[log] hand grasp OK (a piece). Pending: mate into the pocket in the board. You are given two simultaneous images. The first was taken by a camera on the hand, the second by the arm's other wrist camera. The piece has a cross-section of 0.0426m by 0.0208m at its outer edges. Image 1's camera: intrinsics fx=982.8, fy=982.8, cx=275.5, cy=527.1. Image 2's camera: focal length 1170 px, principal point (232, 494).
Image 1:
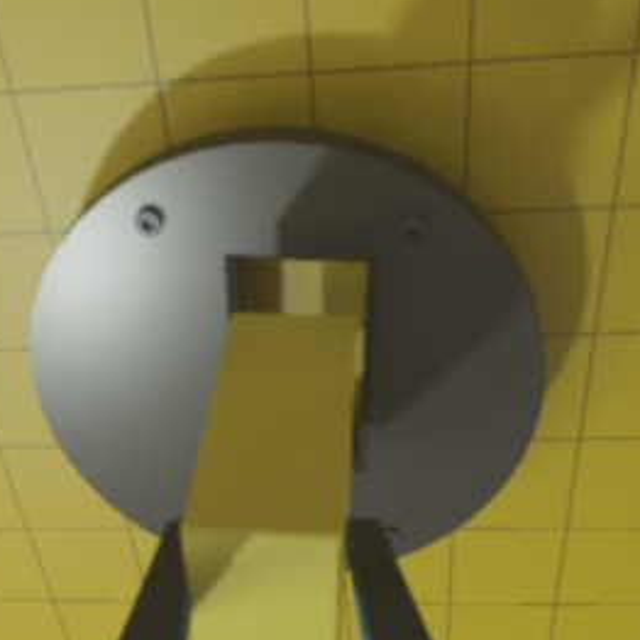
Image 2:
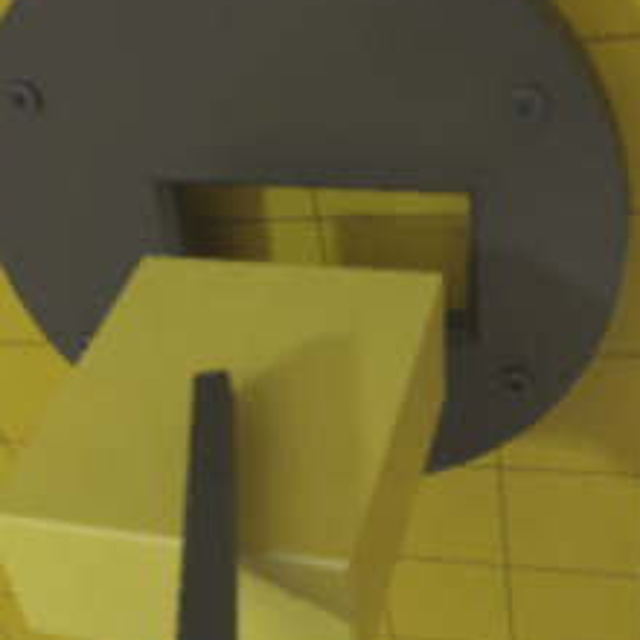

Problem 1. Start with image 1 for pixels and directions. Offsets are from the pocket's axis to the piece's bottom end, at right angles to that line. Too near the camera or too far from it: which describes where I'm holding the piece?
Too near the camera.

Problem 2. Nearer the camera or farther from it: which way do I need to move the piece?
Farther from it.

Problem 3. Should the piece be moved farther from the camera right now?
Yes
